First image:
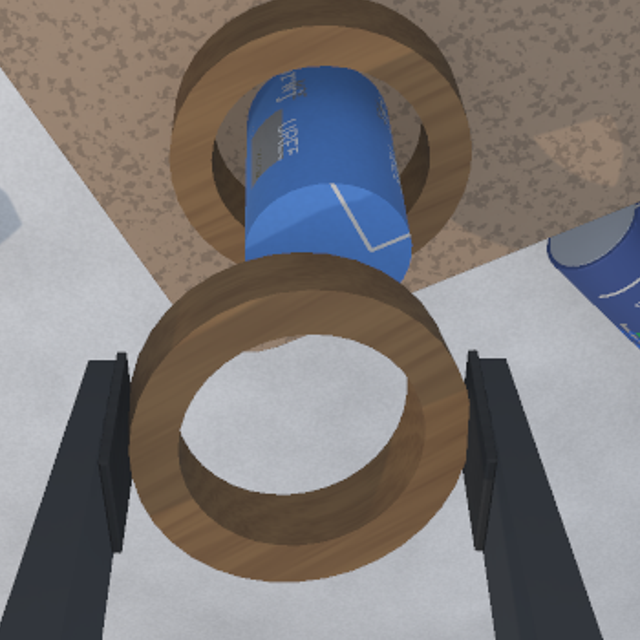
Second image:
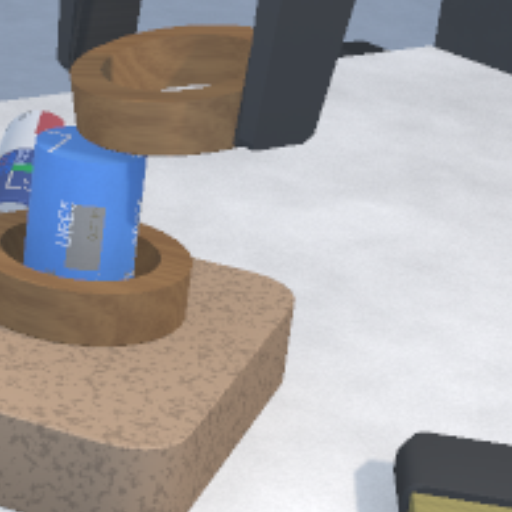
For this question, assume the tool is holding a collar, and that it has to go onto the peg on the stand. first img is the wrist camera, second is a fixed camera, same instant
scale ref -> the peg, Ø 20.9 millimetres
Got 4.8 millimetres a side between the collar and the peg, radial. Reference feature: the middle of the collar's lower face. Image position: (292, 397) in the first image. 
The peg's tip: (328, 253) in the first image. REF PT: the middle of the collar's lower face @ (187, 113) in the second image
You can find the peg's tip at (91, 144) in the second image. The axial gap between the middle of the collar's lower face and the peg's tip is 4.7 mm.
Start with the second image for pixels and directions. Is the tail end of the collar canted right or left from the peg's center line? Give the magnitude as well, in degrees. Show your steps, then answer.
Leading end at (187, 113)
10 mm back along its center line: (182, 64)
If it were straight, that would be at (193, 63)
The difference has a component of 11.2 px left
At about 5.43 px/mm, that's 11.2 / 5.43 = 2.1 mm
Its tail end leans asin(2.1 / 10) = 12° that way, so its leading end points right
Answer: left, 12 deg
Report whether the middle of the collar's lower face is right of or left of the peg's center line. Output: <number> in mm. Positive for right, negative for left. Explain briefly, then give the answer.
Leading end at (187, 113), peg at (91, 144)
Gap along the axis ≈ 4.7 mm
Pushed straight on, it lands at (184, 136)
Its miss has a component of 91.7 px right
Scale that way ≈ 5.39 px/mm
Offset = 91.7 / 5.39 = 17.0 mm
Answer: 17.0
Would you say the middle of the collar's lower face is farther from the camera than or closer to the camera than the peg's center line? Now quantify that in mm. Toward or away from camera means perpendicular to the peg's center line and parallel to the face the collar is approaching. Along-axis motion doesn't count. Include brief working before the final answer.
The second image: leading end at (187, 113), peg at (91, 144)
The first image: leading end at (292, 397), peg at (328, 253)
Let g be the gap along the axis, d the offset away from the second image's camera, and s the offset to the right in the second image
s ≈ 17.0 mm
In the second image it looks 7.8 mm out along the axis: 0.95 g + 0.32 d - 0.01 s = 7.8
In the first image it looks -6.2 mm across the axis (right is positive): 0.63 d - 0.78 s = -6.2
Solving: g = 4.6 mm, d = 11.2 mm
Answer: farther, 11.2 mm
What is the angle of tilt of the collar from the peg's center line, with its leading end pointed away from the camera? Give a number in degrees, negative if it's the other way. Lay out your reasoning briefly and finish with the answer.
If it were straight, the collar would be seen about 73° from end-on
It's seen about 69° from end-on
Its tail end leans 73 - 69 = 4° closer to the camera, so its leading end points farther from the camera
Answer: 4
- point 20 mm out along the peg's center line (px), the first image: (337, 361)
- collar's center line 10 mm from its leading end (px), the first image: (302, 441)
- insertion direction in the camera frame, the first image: [-0.03, -0.56, 0.83]
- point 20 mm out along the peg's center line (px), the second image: (102, 42)
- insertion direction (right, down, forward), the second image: [-0.05, 0.95, 0.30]
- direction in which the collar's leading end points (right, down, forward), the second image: [0.16, 0.93, 0.32]
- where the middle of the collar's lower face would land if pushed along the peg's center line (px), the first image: (291, 373)
